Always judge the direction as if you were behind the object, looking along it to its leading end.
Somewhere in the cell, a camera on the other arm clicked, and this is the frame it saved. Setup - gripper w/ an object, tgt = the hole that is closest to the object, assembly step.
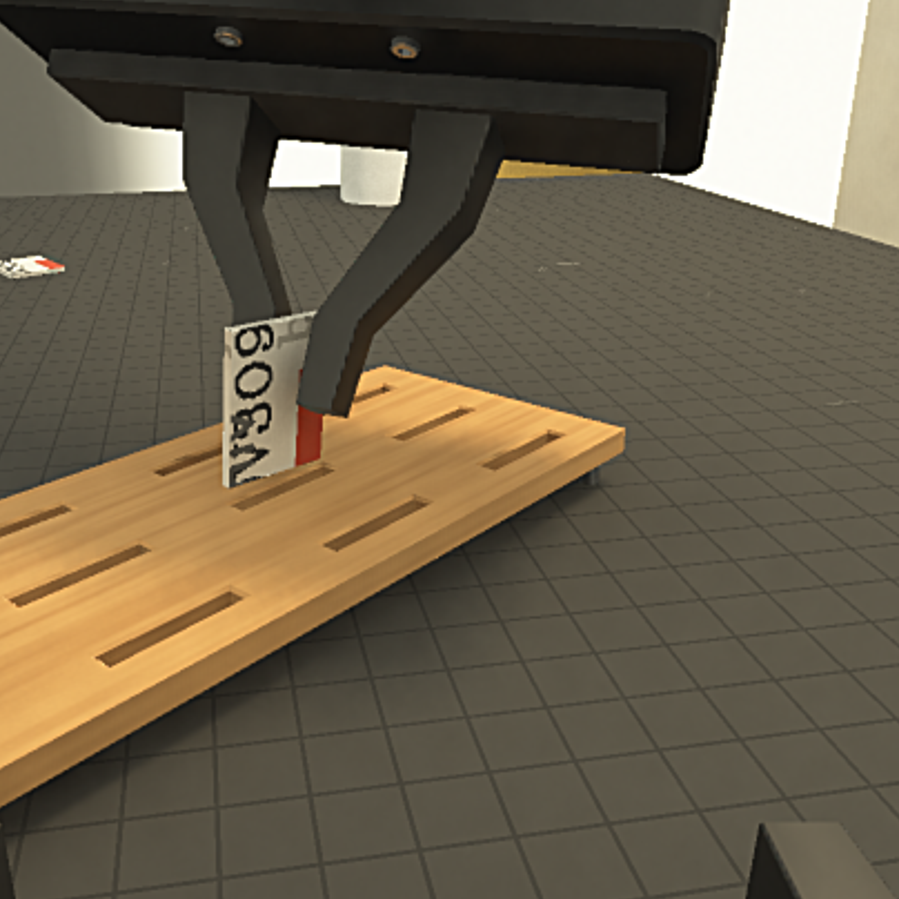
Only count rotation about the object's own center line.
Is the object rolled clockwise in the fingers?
yes

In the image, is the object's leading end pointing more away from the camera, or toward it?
away
